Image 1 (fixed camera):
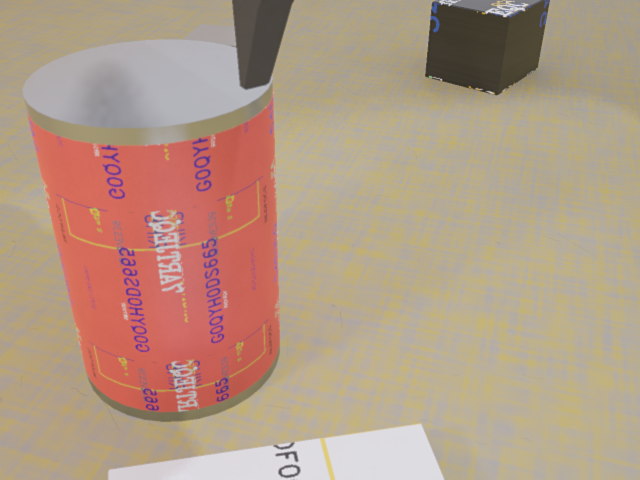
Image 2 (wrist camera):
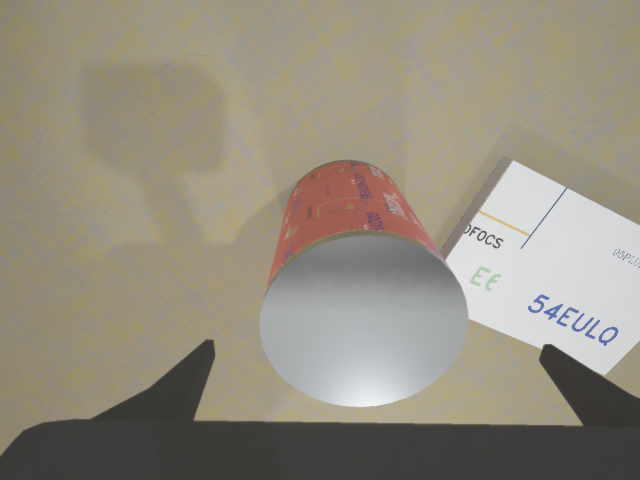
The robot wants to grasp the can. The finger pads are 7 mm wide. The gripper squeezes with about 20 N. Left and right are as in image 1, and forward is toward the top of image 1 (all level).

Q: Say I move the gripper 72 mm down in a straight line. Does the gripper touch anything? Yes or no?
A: Yes
